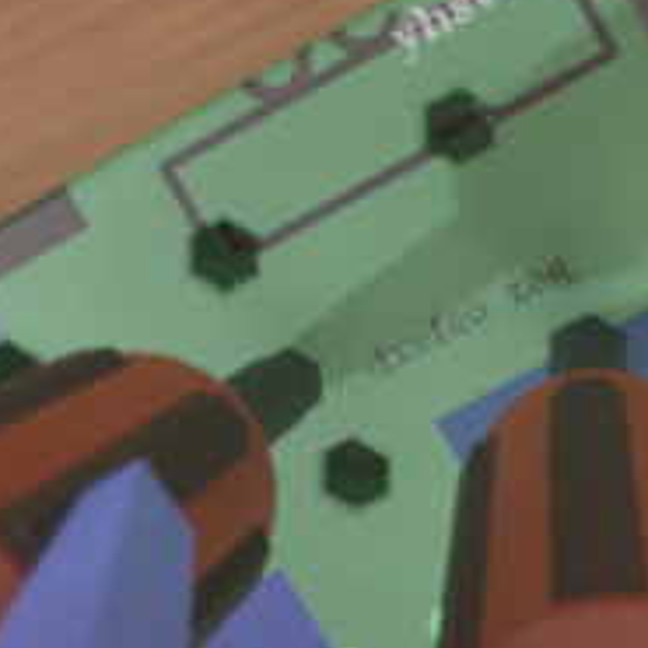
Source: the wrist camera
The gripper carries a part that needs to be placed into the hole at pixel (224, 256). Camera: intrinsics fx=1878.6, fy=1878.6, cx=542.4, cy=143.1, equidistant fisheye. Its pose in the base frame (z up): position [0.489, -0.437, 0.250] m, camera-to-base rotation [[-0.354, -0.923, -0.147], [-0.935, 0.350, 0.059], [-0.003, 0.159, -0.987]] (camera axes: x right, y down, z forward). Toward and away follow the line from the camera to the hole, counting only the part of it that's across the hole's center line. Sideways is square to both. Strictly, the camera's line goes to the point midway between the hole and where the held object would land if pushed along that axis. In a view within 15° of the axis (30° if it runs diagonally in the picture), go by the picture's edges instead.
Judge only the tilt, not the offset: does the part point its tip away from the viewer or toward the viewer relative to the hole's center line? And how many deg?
Away, 3°
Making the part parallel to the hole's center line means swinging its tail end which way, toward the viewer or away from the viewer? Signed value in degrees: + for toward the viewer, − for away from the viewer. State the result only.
-3
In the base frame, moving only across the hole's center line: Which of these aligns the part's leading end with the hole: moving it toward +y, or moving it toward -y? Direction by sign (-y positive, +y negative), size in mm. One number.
-3
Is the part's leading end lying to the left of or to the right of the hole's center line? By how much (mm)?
Right, 16 mm
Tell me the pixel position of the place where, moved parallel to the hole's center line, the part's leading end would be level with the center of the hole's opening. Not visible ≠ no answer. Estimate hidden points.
(297, 367)
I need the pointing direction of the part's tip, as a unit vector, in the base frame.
[-0.15, -0.04, -0.99]
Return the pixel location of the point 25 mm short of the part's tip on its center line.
(243, 415)
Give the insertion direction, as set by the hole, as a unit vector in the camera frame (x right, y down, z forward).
[0.00, -0.16, 0.99]
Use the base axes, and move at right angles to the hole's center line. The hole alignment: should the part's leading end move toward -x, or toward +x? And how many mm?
+x, 17 mm
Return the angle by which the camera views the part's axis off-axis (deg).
16°
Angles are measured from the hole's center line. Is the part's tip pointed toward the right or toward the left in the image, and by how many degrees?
Toward the right, 8°
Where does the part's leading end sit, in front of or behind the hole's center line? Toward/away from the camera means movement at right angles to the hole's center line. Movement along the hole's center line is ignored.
Behind
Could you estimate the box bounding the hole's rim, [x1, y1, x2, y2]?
[191, 221, 257, 291]
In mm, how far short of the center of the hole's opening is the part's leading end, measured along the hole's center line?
7 mm
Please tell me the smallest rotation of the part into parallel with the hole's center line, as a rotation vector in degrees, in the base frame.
[2, -8, 0]
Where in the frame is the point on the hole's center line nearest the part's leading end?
(215, 268)
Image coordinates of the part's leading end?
(290, 381)
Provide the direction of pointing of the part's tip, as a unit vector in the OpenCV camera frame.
[0.09, -0.03, 1.00]
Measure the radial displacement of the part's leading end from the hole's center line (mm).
17 mm
